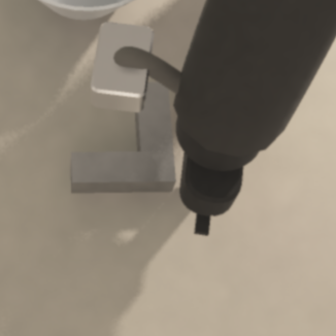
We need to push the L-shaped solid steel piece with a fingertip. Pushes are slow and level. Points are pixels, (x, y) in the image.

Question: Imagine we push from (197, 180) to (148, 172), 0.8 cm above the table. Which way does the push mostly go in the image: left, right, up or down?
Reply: left

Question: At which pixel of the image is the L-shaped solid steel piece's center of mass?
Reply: (135, 150)

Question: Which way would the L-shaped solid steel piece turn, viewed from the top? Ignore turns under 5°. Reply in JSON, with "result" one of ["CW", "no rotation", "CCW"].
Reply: {"result": "CW"}
